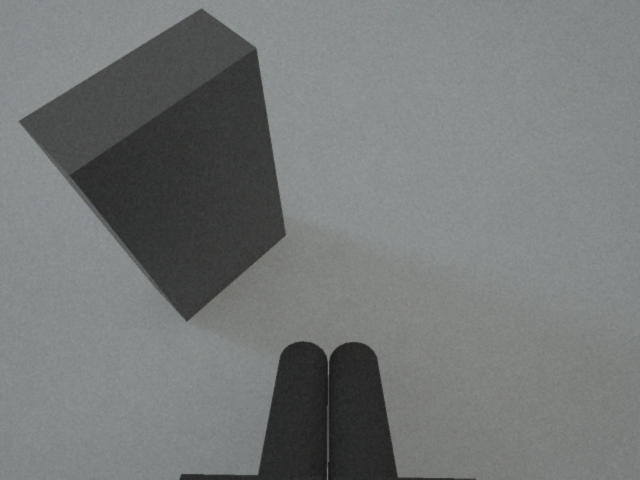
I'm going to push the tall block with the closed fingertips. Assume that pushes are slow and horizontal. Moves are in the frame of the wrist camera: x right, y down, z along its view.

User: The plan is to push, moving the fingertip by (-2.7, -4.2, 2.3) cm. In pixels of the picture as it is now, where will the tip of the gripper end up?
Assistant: (237, 215)

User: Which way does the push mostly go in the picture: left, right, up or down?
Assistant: up

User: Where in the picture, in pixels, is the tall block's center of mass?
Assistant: (192, 195)

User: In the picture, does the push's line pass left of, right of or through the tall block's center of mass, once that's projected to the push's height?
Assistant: Right of it

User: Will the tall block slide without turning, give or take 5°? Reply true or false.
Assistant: false

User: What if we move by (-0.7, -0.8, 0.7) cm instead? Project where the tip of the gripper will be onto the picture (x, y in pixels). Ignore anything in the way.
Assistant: (303, 338)

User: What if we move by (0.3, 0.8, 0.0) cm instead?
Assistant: (338, 405)
